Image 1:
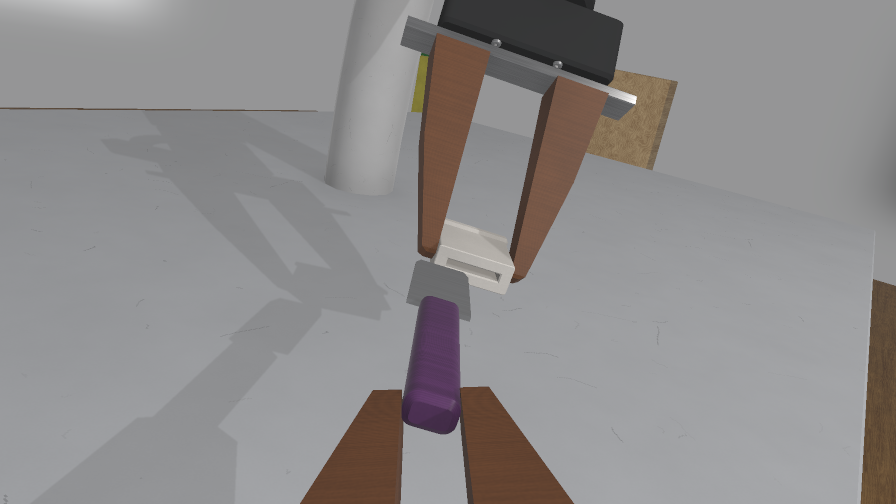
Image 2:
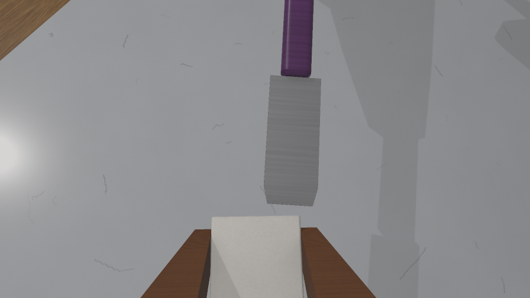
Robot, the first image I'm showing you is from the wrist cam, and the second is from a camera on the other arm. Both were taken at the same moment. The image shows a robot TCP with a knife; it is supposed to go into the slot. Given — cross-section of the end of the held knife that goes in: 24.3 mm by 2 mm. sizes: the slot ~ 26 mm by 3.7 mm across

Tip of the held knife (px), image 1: (441, 266)
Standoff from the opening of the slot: 5.5 mm
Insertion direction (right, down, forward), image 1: [-0.03, -0.32, 0.95]

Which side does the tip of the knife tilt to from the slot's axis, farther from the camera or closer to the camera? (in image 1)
Farther

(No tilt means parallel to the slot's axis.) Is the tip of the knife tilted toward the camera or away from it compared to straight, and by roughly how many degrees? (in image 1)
Away from the camera, 6°
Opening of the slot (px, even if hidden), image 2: (255, 217)
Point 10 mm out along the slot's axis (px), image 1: (474, 278)
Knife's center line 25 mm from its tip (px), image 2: (292, 149)
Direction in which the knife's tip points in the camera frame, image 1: [0.02, -0.23, 0.97]
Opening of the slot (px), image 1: (472, 270)
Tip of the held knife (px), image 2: (289, 204)

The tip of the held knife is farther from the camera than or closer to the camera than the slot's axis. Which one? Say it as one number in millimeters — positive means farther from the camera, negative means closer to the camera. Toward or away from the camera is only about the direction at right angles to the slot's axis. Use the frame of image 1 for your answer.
-6.2

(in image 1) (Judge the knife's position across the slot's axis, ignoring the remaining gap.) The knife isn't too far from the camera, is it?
No, it isn't.
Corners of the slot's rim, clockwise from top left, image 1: (447, 259), (500, 275), (497, 282), (445, 266)
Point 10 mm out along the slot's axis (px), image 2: (255, 195)
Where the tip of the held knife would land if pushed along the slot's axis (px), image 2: (290, 217)
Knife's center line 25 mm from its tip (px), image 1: (440, 282)
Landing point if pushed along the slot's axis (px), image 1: (441, 262)

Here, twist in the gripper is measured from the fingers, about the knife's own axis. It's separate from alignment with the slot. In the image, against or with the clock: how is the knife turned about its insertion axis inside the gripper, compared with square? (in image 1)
with the clock

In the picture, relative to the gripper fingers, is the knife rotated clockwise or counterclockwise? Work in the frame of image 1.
It's rotated clockwise.

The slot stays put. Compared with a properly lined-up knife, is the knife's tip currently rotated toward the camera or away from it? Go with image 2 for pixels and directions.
The tip is rotated 4° away from the camera.

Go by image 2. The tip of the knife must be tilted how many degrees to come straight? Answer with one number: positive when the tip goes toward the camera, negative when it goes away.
+4°
